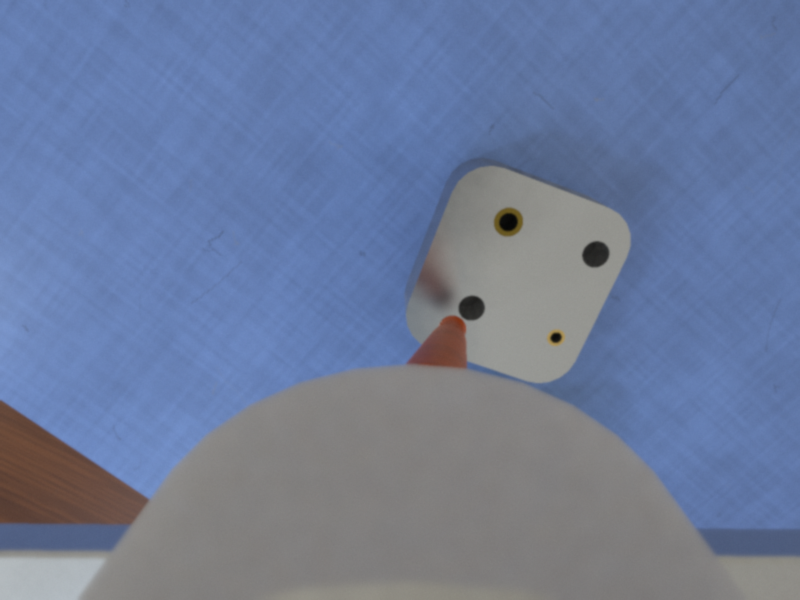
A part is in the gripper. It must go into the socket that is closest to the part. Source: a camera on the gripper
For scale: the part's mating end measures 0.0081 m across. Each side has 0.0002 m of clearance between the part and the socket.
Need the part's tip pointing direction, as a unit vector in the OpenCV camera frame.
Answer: [0.17, -0.24, 0.96]

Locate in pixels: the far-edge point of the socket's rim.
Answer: (475, 320)

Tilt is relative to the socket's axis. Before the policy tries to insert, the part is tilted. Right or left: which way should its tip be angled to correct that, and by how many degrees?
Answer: Left, 8.7 degrees

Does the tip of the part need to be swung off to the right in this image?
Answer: No.

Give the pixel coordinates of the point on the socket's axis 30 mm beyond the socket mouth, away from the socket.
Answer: (484, 344)

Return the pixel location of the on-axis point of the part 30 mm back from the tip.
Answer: (441, 361)

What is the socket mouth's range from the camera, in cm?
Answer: 20.7 cm

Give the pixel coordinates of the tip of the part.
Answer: (452, 328)

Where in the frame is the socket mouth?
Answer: (471, 308)

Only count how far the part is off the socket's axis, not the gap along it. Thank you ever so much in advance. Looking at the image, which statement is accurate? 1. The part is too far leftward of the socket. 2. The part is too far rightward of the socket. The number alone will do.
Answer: 1

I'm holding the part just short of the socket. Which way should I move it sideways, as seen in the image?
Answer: Right.

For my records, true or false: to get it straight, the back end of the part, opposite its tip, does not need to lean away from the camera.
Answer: False

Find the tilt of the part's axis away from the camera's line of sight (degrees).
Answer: 16.8°

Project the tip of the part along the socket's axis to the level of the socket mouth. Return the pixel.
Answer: (448, 312)
